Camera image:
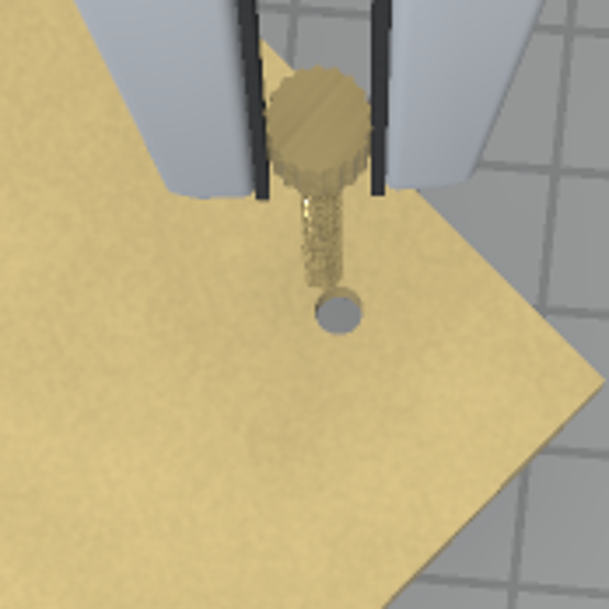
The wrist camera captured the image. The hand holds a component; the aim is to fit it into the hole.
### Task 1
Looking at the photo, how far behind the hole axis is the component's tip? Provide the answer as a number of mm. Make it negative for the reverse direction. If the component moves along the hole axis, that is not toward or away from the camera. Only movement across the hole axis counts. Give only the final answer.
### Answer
2.4

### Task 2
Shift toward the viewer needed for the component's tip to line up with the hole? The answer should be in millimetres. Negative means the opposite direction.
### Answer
2.4

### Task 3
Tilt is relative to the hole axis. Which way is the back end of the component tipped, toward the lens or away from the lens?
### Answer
Away from the lens
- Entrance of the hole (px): x=339, y=310
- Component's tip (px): x=323, y=273
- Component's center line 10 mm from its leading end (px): x=321, y=200
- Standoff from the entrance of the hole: 1.1 mm
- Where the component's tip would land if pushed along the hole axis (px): x=323, y=280
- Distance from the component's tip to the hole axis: 2.7 mm
